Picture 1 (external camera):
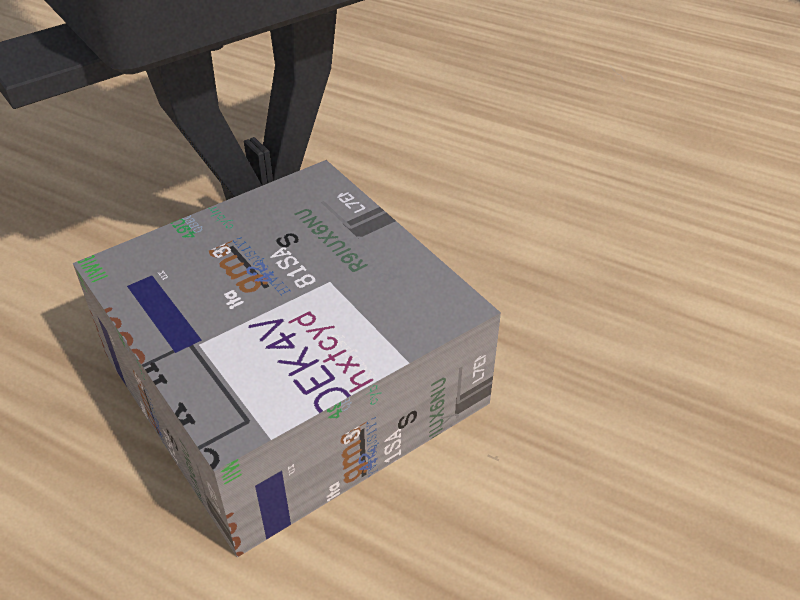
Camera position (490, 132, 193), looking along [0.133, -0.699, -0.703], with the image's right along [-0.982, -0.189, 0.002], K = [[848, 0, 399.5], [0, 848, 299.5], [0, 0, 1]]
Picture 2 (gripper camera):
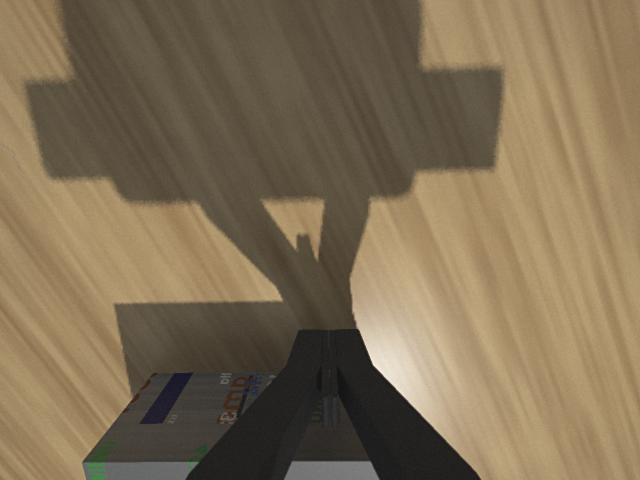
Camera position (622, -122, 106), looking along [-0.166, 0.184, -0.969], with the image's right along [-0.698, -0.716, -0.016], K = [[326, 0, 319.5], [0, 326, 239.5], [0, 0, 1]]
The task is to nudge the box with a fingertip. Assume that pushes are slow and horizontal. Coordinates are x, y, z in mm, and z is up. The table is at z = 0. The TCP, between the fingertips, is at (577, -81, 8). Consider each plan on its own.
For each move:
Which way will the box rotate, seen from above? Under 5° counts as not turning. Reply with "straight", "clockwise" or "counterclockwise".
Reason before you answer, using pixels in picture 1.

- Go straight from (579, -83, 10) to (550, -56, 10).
Center of mass: (286, 335)
Path: (262, 213) to (325, 278)
Looking along the push, its line passes 26 mm left of the center of mass.
Pushing on the left turns it clockwise.
Answer: clockwise

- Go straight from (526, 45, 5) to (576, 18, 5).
Center of mass: (286, 335)
Path: (317, 596) to (158, 465)
Looking along the push, its line passes 47 mm left of the center of mass.
Pushing on the left turns it clockwise.
Answer: clockwise

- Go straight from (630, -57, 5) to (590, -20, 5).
Center of mass: (286, 335)
Path: (94, 255) to (165, 354)
Looking along the push, its line passes 27 mm right of the center of mass.
Pushing on the right turns it counterclockwise.
Answer: counterclockwise

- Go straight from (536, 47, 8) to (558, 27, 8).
Center of mass: (286, 335)
Path: (271, 590) to (212, 501)
Looking along the push, its line passes 40 mm left of the center of mass.
Pushing on the left turns it clockwise.
Answer: clockwise
